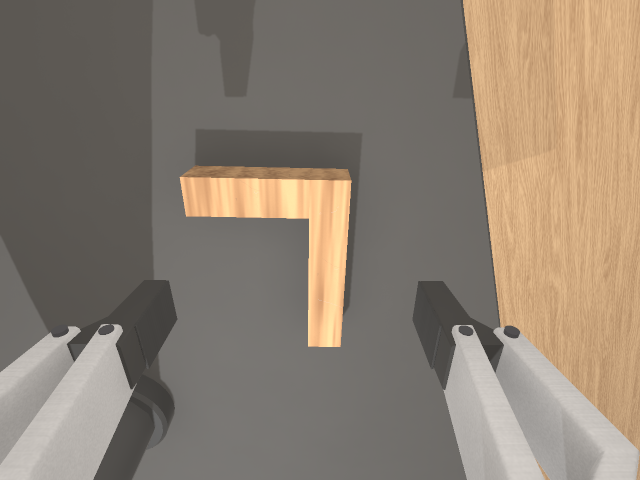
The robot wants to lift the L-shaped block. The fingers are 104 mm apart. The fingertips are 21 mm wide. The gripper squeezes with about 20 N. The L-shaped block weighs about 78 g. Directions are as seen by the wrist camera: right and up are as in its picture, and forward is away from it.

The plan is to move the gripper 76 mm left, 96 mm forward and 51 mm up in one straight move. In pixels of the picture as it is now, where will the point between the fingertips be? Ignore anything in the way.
(198, 205)

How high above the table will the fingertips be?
-10 mm

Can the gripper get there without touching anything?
No

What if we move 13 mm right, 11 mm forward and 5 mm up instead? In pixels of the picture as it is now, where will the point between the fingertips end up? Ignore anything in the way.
(325, 285)

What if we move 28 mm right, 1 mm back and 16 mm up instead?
(360, 263)

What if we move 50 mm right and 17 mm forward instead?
(400, 295)

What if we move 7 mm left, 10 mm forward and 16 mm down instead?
(281, 332)
